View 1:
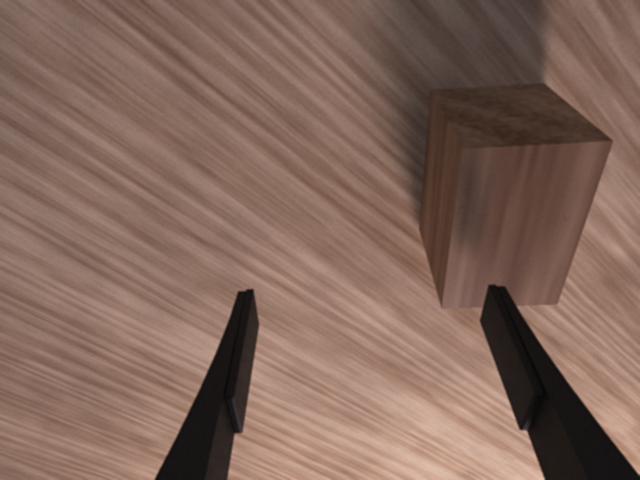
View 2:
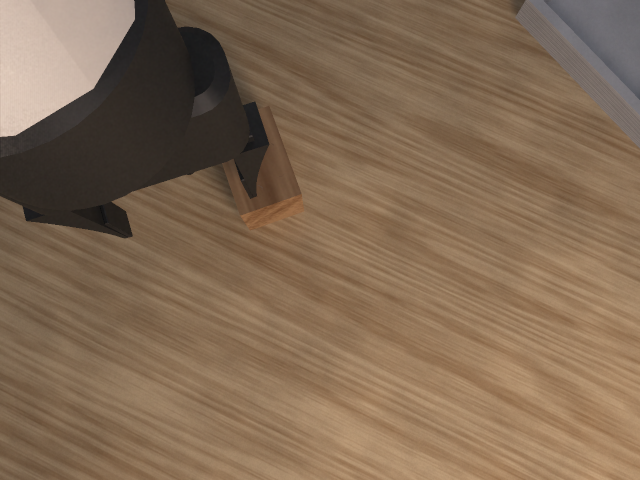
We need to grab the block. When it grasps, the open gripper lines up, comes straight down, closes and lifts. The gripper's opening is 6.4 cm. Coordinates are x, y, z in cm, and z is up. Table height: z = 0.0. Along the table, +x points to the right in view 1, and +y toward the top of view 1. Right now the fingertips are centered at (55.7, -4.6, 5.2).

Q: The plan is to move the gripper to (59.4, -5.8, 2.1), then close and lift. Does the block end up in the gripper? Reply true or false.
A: true

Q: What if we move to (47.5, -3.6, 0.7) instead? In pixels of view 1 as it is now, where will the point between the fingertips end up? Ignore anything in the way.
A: (126, 190)

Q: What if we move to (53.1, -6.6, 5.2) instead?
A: (281, 350)

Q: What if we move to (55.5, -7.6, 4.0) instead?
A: (354, 341)

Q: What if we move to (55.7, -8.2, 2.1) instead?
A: (357, 313)
